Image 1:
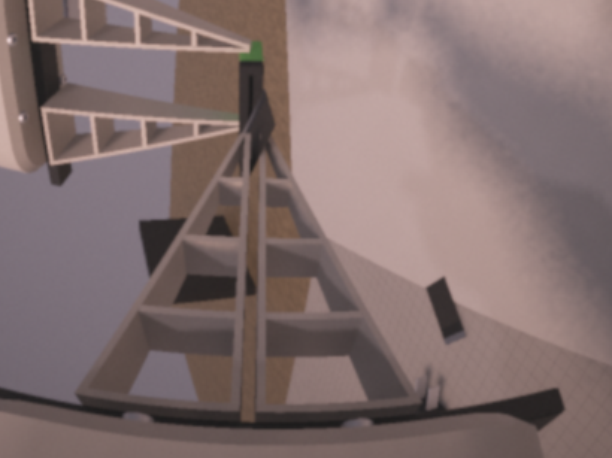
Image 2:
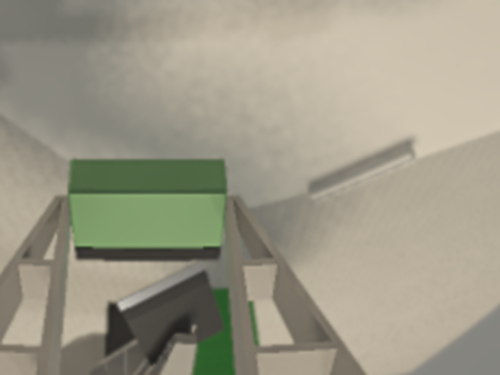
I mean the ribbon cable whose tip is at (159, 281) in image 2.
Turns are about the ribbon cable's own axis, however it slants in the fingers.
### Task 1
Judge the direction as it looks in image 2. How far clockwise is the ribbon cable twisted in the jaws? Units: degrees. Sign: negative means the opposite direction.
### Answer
-23
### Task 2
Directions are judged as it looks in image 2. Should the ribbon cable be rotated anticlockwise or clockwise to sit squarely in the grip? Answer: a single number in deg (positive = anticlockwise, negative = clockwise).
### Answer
-23
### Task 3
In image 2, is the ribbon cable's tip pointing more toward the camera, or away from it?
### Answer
toward
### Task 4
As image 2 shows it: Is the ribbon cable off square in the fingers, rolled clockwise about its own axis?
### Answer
no
